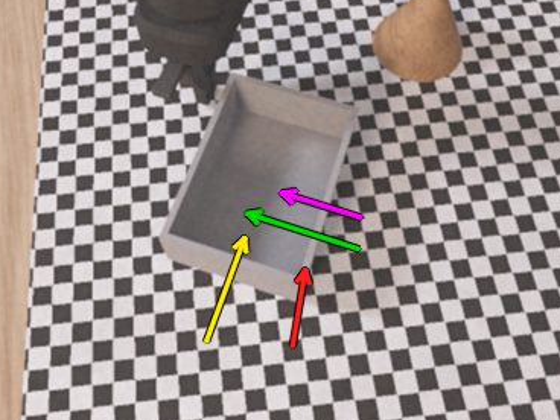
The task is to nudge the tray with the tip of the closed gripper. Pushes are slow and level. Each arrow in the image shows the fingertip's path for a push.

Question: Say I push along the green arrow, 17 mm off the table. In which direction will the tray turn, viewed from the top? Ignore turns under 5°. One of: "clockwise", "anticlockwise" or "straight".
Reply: clockwise
